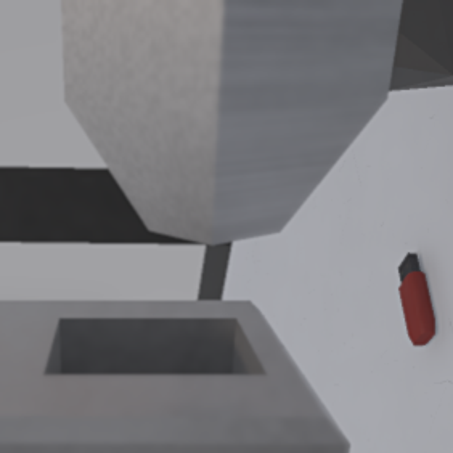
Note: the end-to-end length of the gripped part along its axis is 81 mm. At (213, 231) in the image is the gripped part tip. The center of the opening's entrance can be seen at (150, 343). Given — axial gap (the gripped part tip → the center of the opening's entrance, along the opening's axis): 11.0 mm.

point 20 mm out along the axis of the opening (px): (156, 118)
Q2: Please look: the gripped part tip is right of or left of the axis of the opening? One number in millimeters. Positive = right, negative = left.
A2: 5
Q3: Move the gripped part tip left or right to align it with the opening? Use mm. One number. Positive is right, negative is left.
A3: -5
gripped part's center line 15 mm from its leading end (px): (224, 36)
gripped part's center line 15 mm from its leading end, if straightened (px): (225, 36)
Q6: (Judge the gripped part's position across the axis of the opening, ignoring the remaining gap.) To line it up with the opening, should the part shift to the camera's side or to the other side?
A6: the other side
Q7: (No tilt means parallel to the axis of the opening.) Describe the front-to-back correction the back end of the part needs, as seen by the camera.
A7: Leaning away from the camera
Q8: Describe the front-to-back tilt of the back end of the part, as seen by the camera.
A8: Leaning toward the camera
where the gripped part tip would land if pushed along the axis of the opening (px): (207, 350)
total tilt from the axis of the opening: 2°
